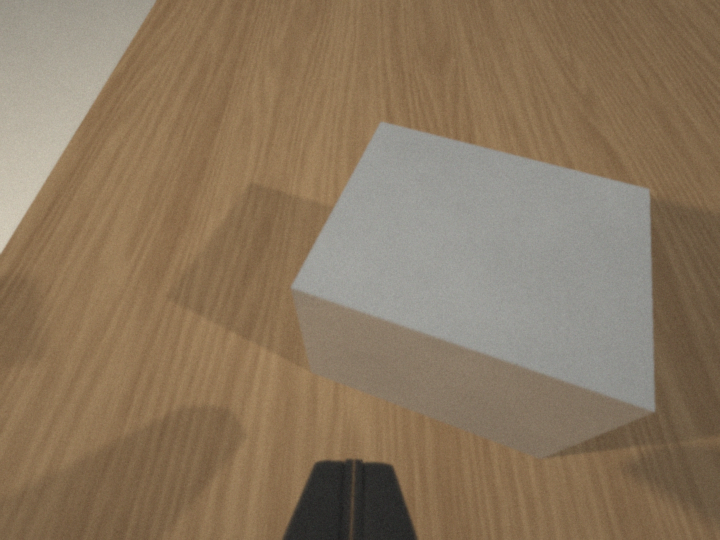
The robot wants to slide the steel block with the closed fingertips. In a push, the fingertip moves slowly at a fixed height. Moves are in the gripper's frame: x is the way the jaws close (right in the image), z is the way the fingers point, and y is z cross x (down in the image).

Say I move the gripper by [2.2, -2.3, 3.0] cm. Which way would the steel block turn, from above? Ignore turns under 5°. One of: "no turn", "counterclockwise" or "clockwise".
no turn
